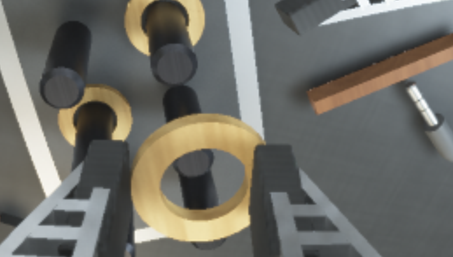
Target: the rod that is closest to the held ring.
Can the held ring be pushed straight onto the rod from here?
Yes. It's lined up and straight, so slide it straight on.
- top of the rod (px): (174, 67)
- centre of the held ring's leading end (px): (201, 175)
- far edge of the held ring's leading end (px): (213, 227)
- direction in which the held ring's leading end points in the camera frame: [-0.19, -0.50, 0.84]
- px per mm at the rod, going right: 3.1
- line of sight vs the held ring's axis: 36°
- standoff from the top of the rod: 63.3 mm
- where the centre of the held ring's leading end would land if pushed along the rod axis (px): (176, 64)
